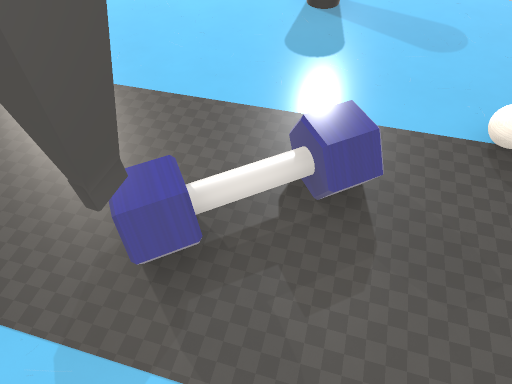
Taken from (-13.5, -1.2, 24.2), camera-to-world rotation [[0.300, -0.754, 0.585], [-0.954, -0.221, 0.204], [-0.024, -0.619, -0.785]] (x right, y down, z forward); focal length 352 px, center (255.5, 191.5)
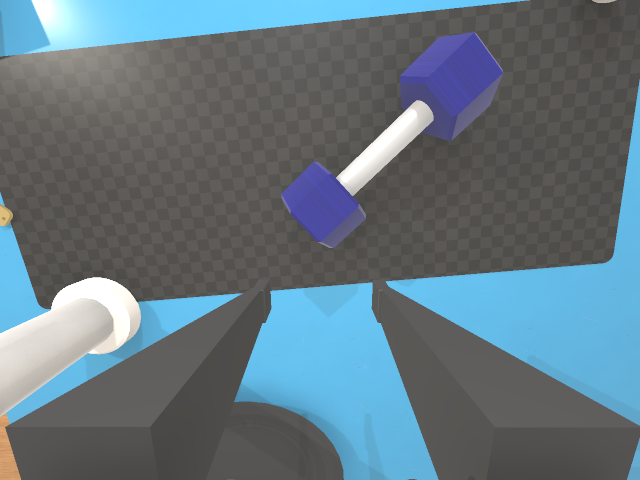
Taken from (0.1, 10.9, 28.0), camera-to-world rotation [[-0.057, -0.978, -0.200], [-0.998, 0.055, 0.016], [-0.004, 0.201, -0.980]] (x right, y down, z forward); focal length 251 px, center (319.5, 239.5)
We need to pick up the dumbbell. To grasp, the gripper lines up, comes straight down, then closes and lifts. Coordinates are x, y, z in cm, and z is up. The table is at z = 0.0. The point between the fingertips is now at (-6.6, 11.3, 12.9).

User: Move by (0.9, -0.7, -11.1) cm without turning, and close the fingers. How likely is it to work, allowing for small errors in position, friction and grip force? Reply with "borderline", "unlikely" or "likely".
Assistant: unlikely

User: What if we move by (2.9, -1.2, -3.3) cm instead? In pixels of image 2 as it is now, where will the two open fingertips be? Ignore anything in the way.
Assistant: (291, 239) and (378, 239)

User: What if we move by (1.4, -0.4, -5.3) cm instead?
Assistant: (286, 252) and (364, 252)
